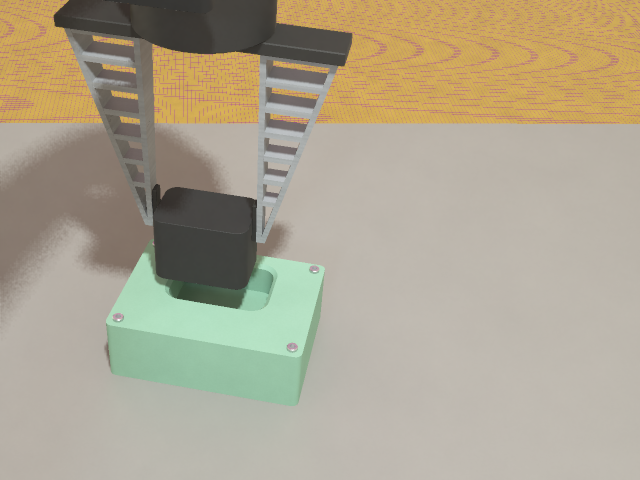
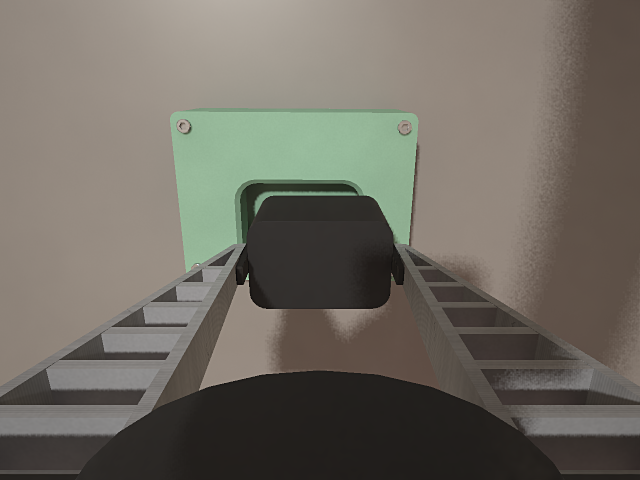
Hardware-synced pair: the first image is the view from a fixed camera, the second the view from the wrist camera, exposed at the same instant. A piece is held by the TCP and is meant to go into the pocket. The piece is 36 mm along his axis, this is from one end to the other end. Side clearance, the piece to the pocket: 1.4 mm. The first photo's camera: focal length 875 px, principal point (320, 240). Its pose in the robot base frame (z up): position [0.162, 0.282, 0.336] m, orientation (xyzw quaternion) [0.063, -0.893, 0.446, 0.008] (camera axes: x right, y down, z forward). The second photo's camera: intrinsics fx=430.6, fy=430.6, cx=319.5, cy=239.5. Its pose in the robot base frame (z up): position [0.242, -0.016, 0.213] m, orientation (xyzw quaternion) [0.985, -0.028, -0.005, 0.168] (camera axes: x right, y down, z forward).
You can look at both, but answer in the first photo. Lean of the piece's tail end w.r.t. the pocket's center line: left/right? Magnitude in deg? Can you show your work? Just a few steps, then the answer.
Leading end at (206, 265)
30 mm back along its center line: (206, 219)
If it were straight, that would be at (206, 219)
The difference has a component of 0.2 px left
At about 1.99 px/mm, that's 0.2 / 1.99 = 0.1 mm
Its tail end leans asin(0.1 / 30) = 0° that way
Answer: 0°

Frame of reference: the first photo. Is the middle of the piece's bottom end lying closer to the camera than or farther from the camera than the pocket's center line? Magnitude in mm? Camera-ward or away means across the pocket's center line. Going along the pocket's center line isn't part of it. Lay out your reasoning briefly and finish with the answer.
The first photo: leading end at (206, 265), pocket at (222, 281)
The second photo: leading end at (319, 233), pocket at (300, 224)
Let g be the gap along the axis, d the offset away from the first photo's camera, and s the offset to the right in the first photo
s ≈ -7.9 mm
In the first photo it looks 8.4 mm out along the axis: 0.77 g + 0.64 d + 0.01 s = 8.4
In the second photo it looks 2.4 mm out along the axis: 0.3 g + 0.87 d + 0.38 s = 2.4
Solving: g = 8.2 mm, d = 3.4 mm
Answer: 3.4 mm farther

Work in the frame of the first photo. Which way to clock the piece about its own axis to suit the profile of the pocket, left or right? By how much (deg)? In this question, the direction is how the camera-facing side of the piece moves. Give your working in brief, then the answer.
Across its leading end, its midline runs from (162, 258) to (252, 272)
Matched to the pocket, that would run from (162, 257) to (252, 272)
So it's rolled about 0°
Answer: 0°
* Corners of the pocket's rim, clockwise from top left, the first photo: (184, 253), (276, 268), (262, 310), (164, 294)
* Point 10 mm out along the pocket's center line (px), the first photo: (222, 266)
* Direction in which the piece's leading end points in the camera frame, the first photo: [-0.07, 0.80, 0.60]
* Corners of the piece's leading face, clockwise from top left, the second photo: (259, 195), (379, 195), (376, 268), (263, 268)
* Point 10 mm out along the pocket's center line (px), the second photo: (298, 231)
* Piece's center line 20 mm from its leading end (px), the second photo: (319, 250)
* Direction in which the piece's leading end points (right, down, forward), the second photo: [0.00, -0.33, 0.94]
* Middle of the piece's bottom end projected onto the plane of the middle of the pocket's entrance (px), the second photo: (319, 227)
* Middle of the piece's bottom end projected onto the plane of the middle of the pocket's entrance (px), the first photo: (207, 277)
